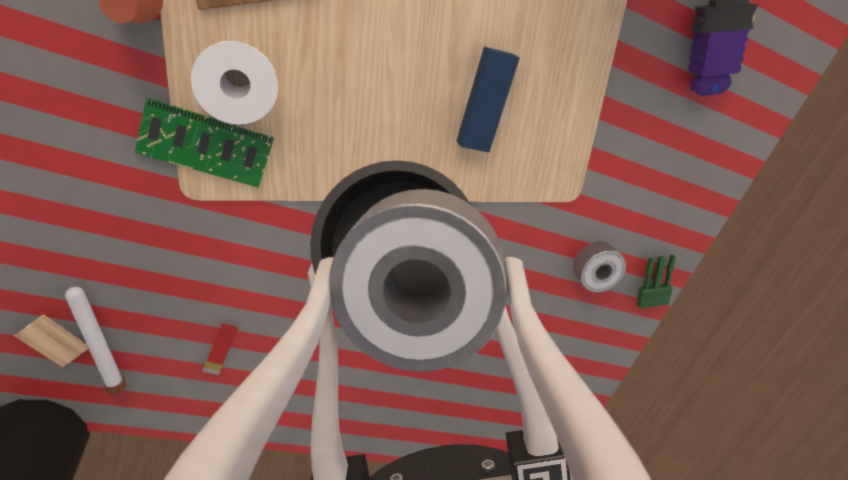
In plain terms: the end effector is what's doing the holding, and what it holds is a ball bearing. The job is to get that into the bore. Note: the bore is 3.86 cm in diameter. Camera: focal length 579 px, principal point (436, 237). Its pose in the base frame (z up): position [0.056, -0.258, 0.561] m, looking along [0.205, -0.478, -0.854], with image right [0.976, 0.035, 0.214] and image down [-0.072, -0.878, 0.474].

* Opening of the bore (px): (395, 244)
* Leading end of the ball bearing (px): (423, 267)
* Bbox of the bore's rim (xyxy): [320, 170, 470, 320]
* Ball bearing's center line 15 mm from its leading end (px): (417, 290)
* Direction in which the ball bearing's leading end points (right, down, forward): [0.08, -0.27, 0.96]
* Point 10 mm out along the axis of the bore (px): (392, 241)
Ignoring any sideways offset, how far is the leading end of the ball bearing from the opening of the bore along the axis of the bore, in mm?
Hard to tell from nearly end-on: about 3 to 19 mm. A look from the side would settle it.
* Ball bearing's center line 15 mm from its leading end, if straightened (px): (421, 264)
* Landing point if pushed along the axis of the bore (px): (425, 269)
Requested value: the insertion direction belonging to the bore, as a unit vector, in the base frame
[0.21, -0.56, -0.80]
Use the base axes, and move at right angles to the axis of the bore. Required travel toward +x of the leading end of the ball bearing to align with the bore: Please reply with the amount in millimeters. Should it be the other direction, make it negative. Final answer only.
-6.8
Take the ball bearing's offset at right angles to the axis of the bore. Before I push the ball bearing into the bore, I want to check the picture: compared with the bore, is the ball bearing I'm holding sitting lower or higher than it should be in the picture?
lower
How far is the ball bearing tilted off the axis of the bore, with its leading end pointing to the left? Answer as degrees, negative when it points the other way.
-4
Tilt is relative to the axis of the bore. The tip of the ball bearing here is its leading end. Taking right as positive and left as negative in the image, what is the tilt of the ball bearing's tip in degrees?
4°
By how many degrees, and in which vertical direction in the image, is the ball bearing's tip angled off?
21° up
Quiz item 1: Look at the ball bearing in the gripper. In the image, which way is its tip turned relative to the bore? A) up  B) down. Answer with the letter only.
A
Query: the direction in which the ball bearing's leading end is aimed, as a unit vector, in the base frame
[0.29, -0.22, -0.93]
